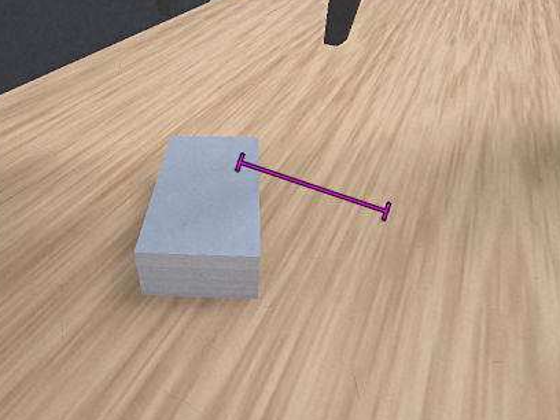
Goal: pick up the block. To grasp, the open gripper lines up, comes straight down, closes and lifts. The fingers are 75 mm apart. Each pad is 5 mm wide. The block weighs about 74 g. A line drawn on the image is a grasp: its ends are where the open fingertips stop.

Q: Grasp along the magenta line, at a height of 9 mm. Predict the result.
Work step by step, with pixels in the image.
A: Open fingertips: [239, 162] and [386, 211]
Way in: a finger hits the block at [229, 138].
Answer: A finger hits the block on the way in.
